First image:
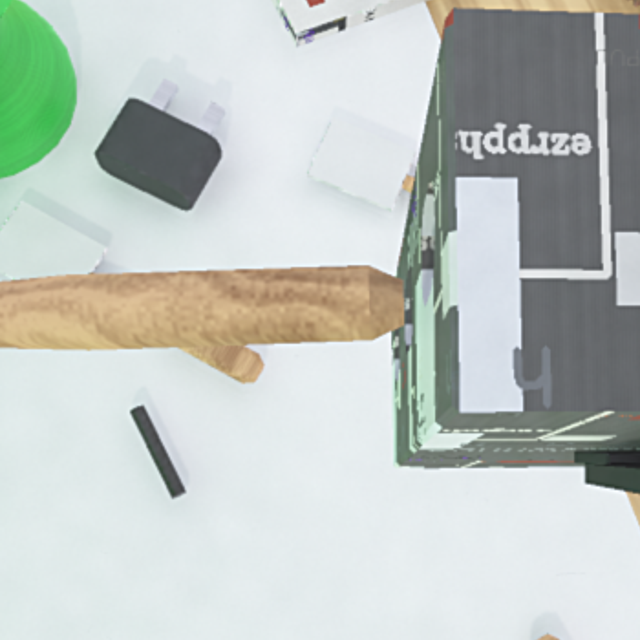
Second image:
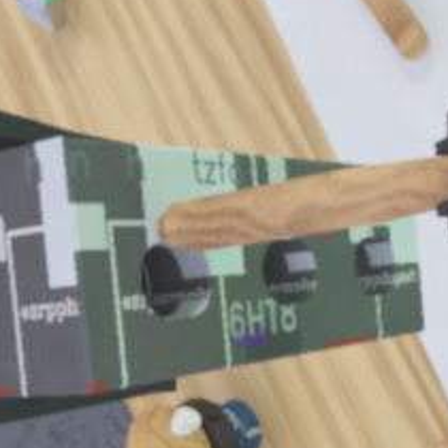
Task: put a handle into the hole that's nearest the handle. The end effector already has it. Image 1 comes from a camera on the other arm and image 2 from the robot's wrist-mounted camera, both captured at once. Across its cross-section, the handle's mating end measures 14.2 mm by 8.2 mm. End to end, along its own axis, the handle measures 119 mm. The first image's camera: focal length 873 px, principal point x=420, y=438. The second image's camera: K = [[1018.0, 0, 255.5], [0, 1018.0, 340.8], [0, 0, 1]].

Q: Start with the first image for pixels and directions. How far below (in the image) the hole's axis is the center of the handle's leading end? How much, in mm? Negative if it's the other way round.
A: +7.0
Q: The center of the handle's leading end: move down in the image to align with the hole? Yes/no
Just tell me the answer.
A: no
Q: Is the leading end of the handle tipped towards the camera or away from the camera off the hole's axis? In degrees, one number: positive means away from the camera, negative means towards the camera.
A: -3
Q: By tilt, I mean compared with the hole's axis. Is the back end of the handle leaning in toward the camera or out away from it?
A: away
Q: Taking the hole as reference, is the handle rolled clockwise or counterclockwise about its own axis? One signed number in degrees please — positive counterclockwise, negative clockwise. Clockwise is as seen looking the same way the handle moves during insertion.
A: -3
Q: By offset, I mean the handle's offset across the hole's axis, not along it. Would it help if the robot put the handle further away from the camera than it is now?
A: Yes
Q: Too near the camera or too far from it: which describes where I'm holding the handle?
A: Too near the camera.
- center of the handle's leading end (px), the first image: x=403, y=303
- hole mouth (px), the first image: x=427, y=246
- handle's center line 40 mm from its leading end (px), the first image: x=75, y=314
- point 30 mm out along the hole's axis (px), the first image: x=191, y=244
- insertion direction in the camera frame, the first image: [1.00, -0.01, 0.08]
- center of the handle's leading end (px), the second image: x=171, y=230
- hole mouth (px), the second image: x=177, y=279
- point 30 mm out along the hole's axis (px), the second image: x=316, y=263
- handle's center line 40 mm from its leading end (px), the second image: x=376, y=194
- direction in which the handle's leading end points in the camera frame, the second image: [-0.83, 0.08, 0.55]
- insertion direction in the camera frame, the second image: [-0.80, 0.05, 0.59]
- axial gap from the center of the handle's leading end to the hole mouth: 3.5 mm
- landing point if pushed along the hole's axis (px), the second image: x=156, y=232
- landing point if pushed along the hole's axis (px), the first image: x=431, y=303
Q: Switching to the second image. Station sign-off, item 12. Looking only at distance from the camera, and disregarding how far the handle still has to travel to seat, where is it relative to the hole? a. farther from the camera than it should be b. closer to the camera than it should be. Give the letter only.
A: b
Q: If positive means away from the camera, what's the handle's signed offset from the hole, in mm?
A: -3.9 mm
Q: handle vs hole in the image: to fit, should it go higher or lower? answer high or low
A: low
